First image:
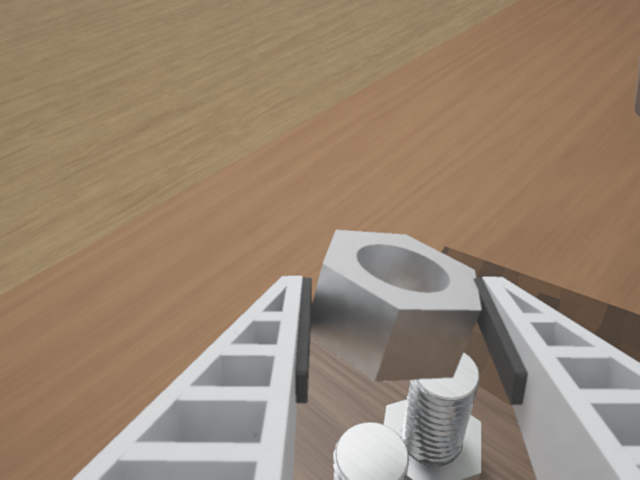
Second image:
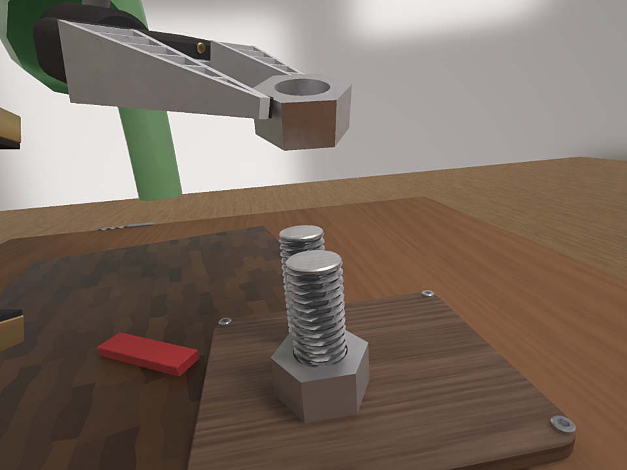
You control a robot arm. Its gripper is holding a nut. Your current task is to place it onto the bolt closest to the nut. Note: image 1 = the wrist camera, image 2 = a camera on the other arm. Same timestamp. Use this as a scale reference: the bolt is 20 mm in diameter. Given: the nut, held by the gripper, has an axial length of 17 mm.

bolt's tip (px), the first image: (372, 454)
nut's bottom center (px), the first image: (381, 333)
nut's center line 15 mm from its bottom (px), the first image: (400, 275)
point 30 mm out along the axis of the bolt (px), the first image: (379, 385)
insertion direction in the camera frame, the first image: [0.01, 0.75, 0.66]
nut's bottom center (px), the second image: (303, 131)
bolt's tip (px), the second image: (301, 231)
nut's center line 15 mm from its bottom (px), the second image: (302, 92)
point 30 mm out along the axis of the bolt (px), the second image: (295, 161)
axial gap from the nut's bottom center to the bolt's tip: 41.5 mm
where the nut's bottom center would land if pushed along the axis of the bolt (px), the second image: (310, 232)
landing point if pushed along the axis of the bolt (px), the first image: (371, 435)
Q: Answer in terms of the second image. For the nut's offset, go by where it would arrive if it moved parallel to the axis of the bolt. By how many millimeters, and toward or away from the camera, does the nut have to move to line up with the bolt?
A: 3.7 mm away from the camera.
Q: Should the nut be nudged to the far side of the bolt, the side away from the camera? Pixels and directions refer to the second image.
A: Yes
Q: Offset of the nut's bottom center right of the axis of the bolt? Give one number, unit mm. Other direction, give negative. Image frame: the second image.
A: 4.0
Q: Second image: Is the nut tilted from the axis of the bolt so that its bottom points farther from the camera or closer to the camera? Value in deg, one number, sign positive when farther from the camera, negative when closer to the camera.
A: 21.3
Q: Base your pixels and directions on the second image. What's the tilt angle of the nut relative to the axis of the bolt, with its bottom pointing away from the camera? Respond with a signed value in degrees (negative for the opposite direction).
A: 21.3
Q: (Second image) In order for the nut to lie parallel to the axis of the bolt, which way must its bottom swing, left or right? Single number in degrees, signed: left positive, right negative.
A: -2.9
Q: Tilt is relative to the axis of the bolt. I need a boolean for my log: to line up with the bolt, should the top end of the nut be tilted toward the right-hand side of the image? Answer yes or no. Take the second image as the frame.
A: no
